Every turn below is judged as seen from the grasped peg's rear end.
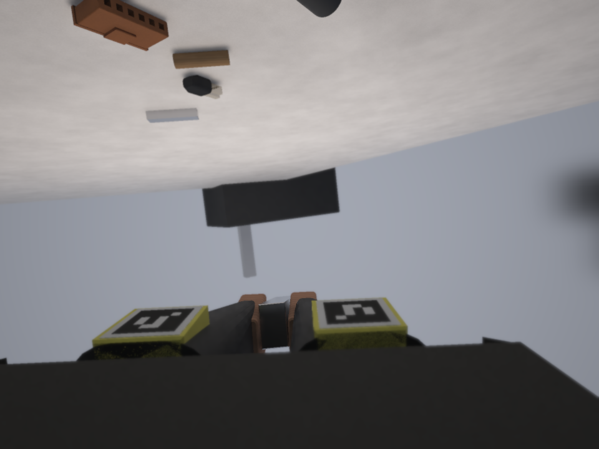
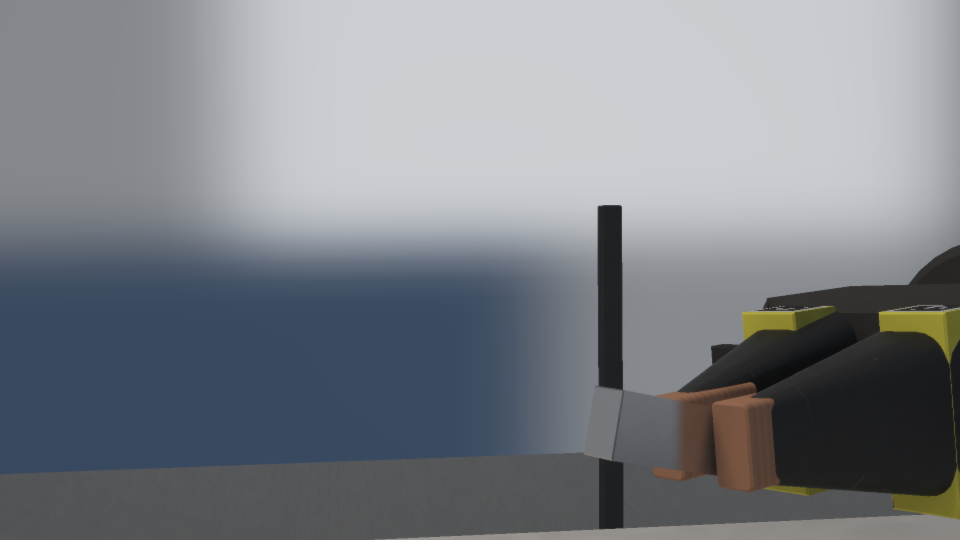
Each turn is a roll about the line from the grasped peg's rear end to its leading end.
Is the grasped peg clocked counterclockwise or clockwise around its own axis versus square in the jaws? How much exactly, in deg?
Counterclockwise, 3.0 degrees
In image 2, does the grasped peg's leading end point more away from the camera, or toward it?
Toward
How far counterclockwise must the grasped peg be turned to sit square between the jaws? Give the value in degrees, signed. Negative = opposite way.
-3.0
